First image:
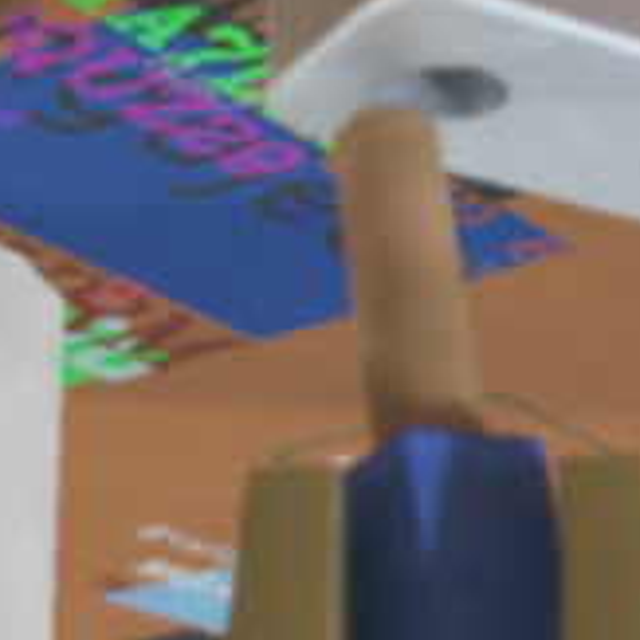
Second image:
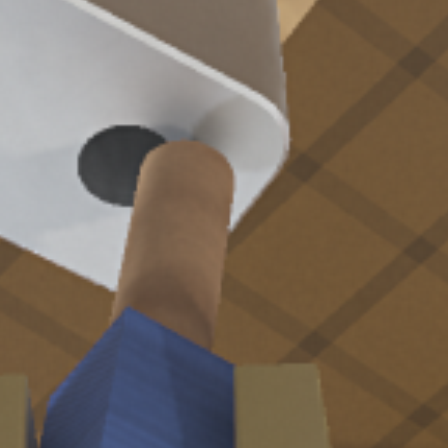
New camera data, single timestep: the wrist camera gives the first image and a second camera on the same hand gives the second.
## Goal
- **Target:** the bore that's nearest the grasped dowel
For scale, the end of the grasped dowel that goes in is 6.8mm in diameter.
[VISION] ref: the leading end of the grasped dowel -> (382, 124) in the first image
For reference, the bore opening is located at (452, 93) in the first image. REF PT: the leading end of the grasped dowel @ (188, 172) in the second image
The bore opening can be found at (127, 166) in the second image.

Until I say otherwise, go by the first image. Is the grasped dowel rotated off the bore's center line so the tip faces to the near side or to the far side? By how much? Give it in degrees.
far side, 1°
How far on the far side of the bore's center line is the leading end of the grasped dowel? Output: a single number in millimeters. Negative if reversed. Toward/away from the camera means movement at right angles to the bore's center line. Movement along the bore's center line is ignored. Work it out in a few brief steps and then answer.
The first image: tip at (382, 124), bore at (452, 93)
The second image: tip at (188, 172), bore at (127, 166)
Let g be the gap along the axis, d the offset away from the first image's camera, and s the offset to the right in the first image
s ≈ -4.3 mm
In the first image it looks 1.8 mm out along the axis: 0.88 g + 0.47 d + 0.01 s = 1.8
In the second image it looks 0.4 mm out along the axis: 0.58 g - 0.81 d + 0.01 s = 0.4
Solving: g = 1.7 mm, d = 0.7 mm
Final answer: 0.7
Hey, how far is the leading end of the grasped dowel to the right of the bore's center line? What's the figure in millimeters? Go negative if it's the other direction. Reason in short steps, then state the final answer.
Tip at (382, 124), bore at (452, 93)
Gap along the axis ≈ 1.7 mm
Pushed straight in, it lands at (382, 99)
Its miss has a component of 70.0 px left
Scale that way ≈ 16.1 px/mm
Offset = 70.0 / 16.1 = 4.3 mm
Final answer: -4.3
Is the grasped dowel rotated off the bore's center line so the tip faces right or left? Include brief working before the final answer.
Tip at (382, 124)
30 mm back along its center line: (451, 585)
If it were straight, that would be at (389, 592)
The difference has a component of 62.5 px right
At about 17.53 px/mm, that's 62.5 / 17.53 = 3.6 mm
Its back end leans asin(3.6 / 30) = 7° that way, so its tip points left
Final answer: left
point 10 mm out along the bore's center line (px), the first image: (456, 240)
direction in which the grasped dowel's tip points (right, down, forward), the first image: [-0.17, -0.91, 0.38]
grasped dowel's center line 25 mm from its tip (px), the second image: (147, 413)
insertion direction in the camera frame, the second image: [-0.05, -0.61, 0.79]
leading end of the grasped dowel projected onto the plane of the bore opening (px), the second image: (188, 158)
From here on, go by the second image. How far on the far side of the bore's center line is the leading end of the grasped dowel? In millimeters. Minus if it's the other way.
-0.6
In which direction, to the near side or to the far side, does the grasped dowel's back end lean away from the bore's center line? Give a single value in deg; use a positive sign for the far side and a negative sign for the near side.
1
